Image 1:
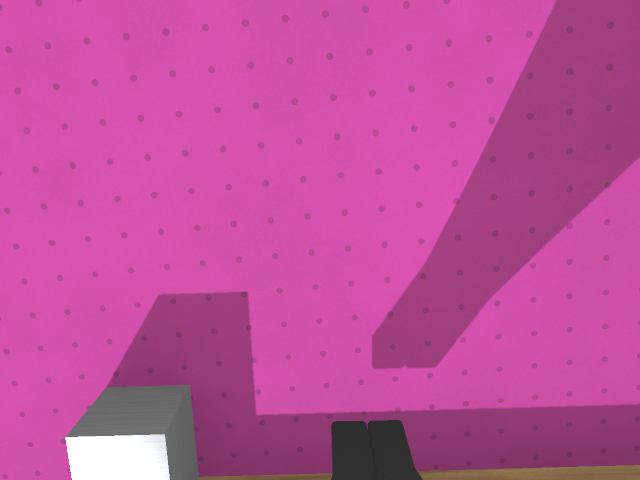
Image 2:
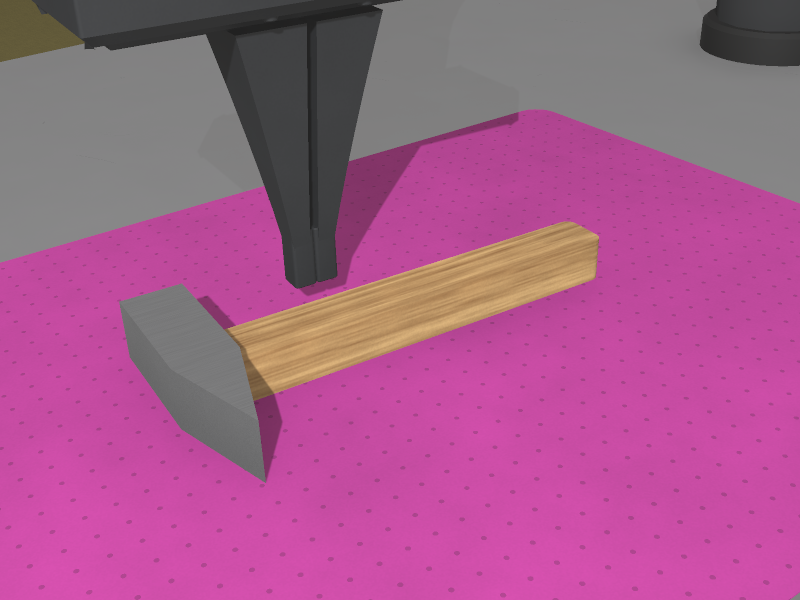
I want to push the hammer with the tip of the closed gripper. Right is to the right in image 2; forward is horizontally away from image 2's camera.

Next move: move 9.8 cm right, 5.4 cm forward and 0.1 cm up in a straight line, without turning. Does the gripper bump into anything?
No.
